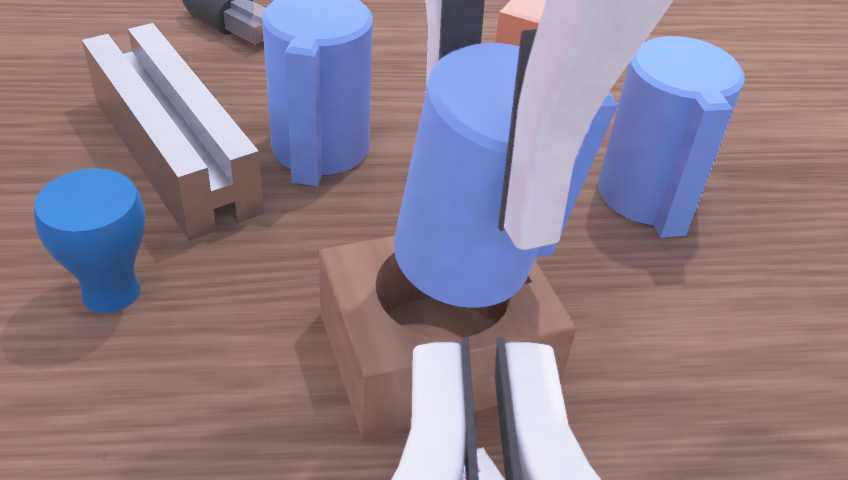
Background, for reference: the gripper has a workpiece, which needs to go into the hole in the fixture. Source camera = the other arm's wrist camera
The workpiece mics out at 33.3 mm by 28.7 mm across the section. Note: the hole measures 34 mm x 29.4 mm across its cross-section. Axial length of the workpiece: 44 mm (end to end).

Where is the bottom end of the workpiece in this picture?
(461, 254)
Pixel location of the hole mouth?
(443, 286)
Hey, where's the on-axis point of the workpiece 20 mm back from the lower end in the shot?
(482, 188)
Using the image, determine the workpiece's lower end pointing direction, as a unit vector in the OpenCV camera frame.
[-0.17, 0.64, 0.75]
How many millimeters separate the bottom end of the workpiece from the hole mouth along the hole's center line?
10.5 mm
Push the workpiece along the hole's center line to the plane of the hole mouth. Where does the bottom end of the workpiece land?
(456, 289)
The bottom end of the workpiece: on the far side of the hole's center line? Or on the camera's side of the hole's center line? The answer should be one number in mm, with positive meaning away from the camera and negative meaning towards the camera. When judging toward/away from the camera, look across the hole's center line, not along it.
-0.4
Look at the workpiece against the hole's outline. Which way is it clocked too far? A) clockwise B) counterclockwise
A
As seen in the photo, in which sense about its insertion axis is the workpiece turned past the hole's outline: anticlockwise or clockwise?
clockwise
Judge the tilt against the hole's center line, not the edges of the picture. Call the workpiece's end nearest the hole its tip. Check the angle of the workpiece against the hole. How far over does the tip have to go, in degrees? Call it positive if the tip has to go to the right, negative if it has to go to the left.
+7°
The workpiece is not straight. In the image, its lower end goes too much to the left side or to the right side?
left
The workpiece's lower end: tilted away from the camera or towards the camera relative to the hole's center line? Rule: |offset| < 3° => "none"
Away
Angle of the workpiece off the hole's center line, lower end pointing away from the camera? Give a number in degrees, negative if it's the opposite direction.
5
